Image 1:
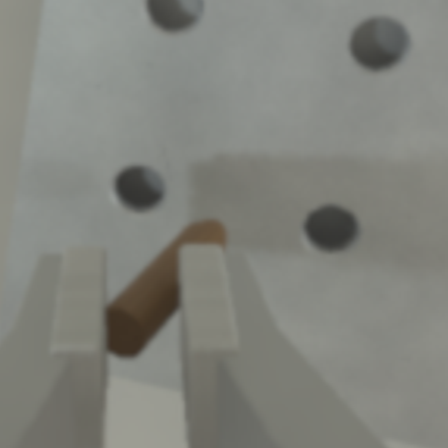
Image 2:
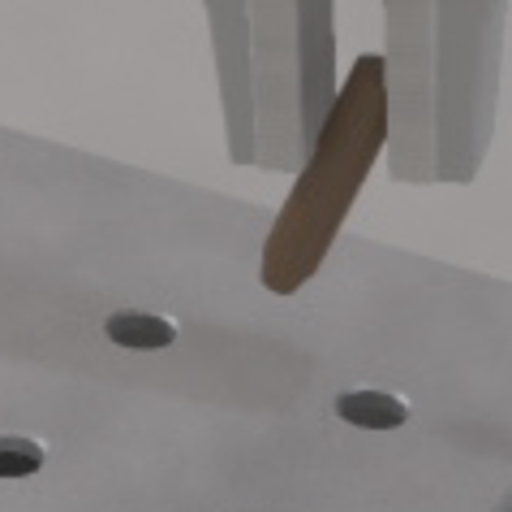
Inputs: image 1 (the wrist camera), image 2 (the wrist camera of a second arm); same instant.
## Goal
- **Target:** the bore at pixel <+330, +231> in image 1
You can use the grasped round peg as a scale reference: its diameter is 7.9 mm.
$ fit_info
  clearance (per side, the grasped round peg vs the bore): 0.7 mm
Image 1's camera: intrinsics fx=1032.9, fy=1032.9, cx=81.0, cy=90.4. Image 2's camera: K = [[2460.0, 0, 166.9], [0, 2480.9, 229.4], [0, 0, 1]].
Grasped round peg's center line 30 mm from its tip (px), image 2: (369, 102)
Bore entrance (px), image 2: (142, 328)
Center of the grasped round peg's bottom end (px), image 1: (213, 232)
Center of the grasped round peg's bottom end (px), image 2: (277, 282)
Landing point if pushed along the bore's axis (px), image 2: (269, 383)
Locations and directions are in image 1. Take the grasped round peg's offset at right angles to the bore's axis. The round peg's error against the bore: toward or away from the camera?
Toward
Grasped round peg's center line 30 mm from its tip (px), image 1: (134, 317)
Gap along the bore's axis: 16 mm
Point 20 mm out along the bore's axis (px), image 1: (337, 285)
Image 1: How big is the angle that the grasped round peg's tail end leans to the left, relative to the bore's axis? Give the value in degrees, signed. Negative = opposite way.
19
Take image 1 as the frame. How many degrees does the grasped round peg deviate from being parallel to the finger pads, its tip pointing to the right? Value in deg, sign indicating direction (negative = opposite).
26
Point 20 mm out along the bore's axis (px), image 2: (149, 202)
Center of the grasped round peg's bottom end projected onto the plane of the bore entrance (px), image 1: (217, 194)
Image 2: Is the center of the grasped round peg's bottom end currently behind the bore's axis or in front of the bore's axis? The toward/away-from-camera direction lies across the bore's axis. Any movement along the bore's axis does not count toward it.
In front
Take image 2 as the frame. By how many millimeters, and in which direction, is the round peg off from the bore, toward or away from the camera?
12 mm toward the camera
